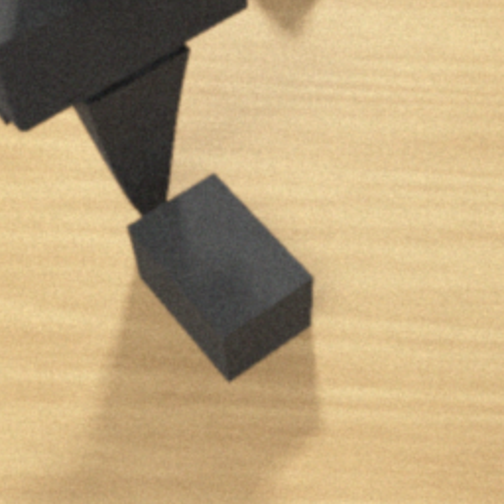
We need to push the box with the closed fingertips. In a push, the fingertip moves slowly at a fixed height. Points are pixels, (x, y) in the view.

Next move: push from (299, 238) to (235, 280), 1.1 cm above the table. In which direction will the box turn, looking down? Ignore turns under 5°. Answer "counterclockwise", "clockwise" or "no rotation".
no rotation
